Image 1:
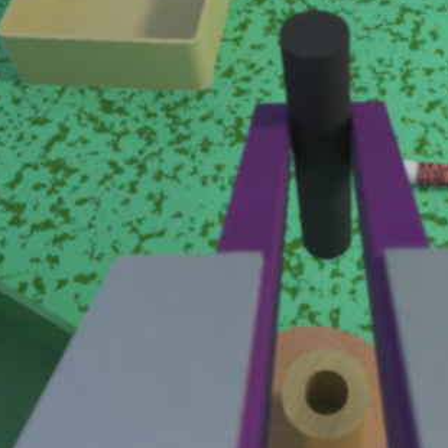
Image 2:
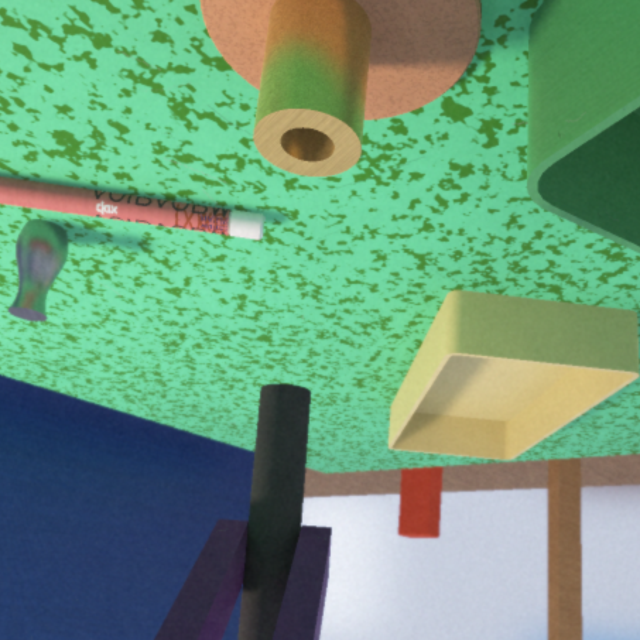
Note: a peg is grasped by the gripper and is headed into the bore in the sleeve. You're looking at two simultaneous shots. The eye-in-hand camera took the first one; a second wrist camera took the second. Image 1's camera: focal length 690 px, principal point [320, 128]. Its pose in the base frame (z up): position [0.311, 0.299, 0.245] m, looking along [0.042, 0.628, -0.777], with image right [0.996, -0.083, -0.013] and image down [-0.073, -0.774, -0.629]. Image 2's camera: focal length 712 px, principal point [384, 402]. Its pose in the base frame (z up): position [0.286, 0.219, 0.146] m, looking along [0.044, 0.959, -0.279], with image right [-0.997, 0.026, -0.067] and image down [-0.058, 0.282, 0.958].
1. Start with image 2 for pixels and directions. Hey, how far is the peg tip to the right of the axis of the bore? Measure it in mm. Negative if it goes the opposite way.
1
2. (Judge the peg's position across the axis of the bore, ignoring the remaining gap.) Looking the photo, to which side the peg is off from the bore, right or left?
Right
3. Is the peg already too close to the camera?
No
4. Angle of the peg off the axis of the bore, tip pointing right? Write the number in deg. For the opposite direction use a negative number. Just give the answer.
-1.7
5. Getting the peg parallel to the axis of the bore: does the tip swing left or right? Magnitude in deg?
1.7° right
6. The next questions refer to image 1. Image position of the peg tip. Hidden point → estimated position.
[327, 237]
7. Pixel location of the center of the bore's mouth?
[326, 392]
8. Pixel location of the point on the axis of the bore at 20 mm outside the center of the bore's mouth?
[325, 367]
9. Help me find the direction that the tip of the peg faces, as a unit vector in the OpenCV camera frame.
[0.04, 0.65, 0.76]
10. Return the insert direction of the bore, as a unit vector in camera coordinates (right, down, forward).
[0.01, 0.63, 0.78]
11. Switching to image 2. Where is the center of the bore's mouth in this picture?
[307, 145]
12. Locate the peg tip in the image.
[285, 390]
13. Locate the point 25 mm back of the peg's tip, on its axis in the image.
[277, 492]
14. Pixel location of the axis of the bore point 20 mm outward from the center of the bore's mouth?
[299, 218]
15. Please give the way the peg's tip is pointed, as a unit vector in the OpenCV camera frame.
[0.04, -0.97, 0.26]
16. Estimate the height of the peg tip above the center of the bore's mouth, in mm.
56
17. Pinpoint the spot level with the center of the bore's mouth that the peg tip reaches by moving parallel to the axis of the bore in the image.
[308, 189]
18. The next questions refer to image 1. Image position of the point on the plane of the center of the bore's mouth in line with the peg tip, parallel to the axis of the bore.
[328, 329]
